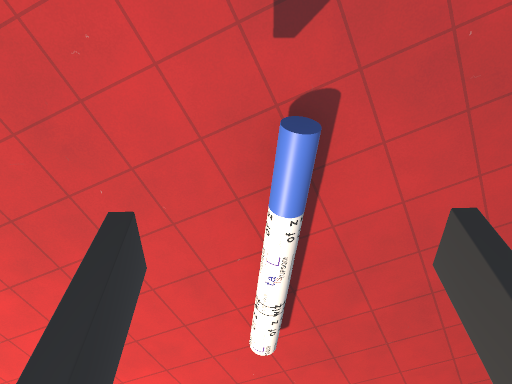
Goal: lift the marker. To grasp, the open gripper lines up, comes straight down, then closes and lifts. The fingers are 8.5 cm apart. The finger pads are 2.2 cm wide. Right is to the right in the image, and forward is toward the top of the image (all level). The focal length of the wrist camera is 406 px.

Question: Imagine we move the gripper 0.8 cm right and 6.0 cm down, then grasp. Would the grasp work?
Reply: Yes.

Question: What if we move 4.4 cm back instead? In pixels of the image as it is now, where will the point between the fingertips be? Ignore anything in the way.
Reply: [284, 336]

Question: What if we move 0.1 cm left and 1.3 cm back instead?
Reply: [284, 272]
